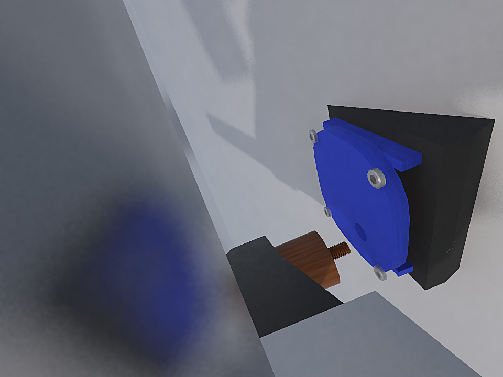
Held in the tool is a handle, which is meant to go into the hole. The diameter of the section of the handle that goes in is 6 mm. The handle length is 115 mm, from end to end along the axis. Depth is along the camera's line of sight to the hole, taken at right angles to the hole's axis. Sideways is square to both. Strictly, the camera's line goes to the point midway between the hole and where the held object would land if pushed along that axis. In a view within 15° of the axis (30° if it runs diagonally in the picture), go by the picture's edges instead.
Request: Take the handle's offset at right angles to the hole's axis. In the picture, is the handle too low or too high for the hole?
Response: It's too low in the picture.
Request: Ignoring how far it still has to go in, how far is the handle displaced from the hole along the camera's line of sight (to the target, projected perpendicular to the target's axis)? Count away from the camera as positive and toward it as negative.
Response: +19.3 mm
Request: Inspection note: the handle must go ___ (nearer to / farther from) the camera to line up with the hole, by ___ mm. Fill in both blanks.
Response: Nearer to, 19.3 mm
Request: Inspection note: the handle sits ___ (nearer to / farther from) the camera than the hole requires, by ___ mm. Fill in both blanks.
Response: Farther from, 19.3 mm
